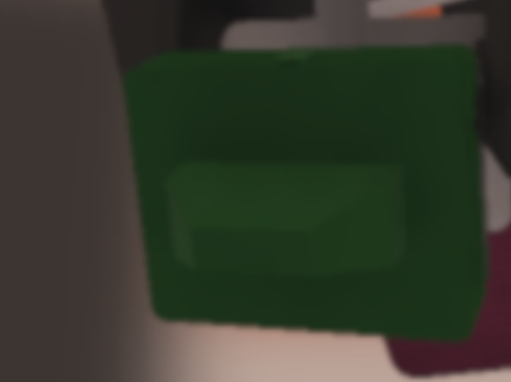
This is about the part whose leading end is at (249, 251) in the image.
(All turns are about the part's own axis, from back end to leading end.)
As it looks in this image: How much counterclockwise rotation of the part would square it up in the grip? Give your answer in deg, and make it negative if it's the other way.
+14
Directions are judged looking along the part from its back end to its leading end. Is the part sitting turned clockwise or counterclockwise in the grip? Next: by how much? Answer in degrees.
14° counterclockwise
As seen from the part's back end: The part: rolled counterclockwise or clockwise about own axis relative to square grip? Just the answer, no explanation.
counterclockwise
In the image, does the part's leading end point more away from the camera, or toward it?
toward
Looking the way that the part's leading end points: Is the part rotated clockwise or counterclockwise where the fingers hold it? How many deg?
14° counterclockwise
